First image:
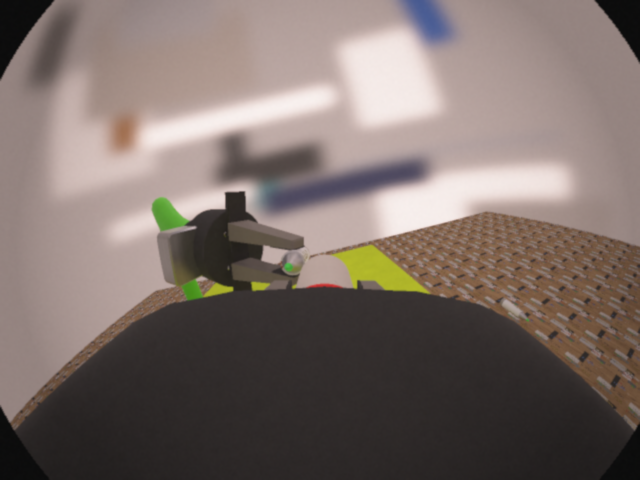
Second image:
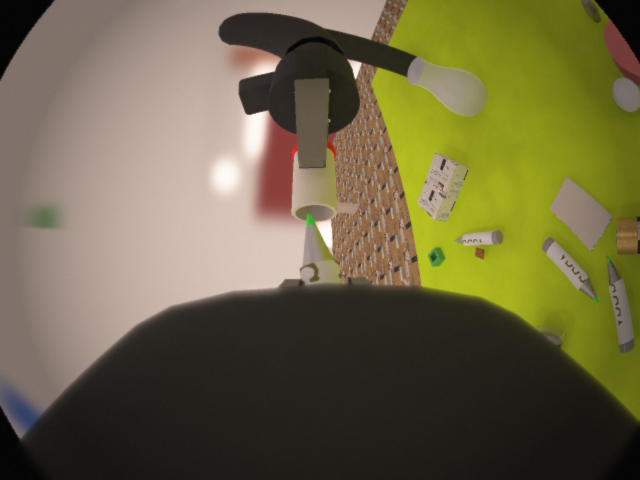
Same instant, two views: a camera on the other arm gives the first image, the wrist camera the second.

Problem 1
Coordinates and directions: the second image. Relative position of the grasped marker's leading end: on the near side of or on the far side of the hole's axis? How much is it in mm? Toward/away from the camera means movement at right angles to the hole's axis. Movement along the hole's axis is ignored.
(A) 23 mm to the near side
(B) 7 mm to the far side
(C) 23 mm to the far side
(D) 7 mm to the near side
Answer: A
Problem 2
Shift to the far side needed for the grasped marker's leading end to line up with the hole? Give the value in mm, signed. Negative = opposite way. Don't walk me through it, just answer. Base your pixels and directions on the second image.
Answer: 23
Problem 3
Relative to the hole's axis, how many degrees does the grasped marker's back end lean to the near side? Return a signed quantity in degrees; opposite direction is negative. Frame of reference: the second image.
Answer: 1
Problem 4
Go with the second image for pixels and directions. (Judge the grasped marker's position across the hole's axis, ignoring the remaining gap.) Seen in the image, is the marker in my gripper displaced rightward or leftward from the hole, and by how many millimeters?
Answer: Leftward, 3 mm
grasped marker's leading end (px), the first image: (287, 268)
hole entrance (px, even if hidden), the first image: (324, 278)
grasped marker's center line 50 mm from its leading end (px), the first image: (296, 259)
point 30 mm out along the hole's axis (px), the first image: (324, 262)
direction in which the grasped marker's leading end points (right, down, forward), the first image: [0.01, 0.04, -1.00]
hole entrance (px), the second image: (314, 213)
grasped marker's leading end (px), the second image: (308, 214)
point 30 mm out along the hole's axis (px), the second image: (315, 261)
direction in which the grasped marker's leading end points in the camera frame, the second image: [-0.20, -0.93, 0.31]
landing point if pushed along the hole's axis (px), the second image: (308, 195)
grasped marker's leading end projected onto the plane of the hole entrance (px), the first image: (284, 275)
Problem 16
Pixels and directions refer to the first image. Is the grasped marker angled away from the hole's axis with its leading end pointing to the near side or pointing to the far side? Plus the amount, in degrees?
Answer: near side, 10°
